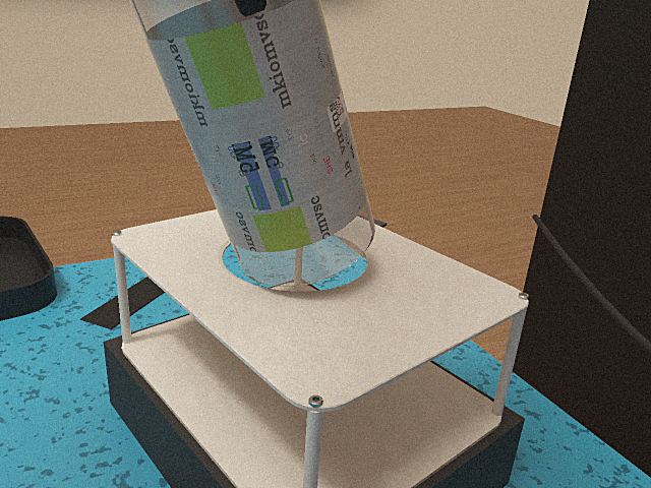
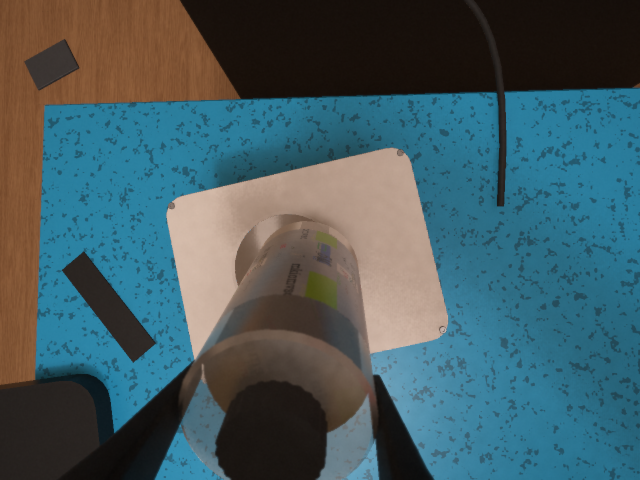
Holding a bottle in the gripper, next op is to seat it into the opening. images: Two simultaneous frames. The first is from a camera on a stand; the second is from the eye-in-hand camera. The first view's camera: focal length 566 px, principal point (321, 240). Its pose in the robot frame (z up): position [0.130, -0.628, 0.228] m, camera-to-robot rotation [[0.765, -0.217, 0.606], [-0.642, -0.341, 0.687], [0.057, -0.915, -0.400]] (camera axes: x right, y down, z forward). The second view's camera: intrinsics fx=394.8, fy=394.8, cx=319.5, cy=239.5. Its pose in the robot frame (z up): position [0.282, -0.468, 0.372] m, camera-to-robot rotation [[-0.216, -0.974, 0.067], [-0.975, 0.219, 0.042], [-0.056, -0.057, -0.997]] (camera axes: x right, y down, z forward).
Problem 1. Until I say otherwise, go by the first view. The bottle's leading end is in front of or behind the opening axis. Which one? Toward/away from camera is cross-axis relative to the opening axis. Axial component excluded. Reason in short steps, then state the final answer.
Leading end at (307, 244), opening at (295, 254)
Gap along the axis ≈ 12.0 mm
Pushed straight in, it lands at (306, 267)
Its miss has a component of 12.6 px toward the viewer
Scale that way ≈ 0.9 px/mm
Offset = 12.6 / 0.9 = 14.0 mm
Answer: in front

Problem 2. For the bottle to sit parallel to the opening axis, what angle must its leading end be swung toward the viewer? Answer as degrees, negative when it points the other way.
10

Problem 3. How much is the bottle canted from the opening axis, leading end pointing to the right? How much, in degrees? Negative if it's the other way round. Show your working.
Leading end at (307, 244)
50 mm back along its center line: (275, 147)
If it were straight, that would be at (313, 137)
The difference has a component of 36.6 px to the left
At about 2.39 px/mm, that's 36.6 / 2.39 = 15.3 mm
Its tail end leans asin(15.3 / 50) = 18° that way, so its leading end points to the right
Answer: 18
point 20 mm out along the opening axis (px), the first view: (297, 216)
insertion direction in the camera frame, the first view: [-0.06, 0.91, 0.40]
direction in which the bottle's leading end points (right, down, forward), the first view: [0.25, 0.81, 0.54]
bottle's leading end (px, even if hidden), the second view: (307, 269)
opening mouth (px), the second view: (287, 266)
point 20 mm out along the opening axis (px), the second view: (282, 267)
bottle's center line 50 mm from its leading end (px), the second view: (300, 304)
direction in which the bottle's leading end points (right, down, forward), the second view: [0.04, -0.29, 0.95]
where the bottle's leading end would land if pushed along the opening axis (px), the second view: (309, 268)

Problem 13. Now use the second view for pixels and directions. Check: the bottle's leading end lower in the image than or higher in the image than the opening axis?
lower

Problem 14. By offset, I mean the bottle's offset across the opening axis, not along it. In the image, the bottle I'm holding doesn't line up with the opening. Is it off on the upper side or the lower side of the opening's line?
lower
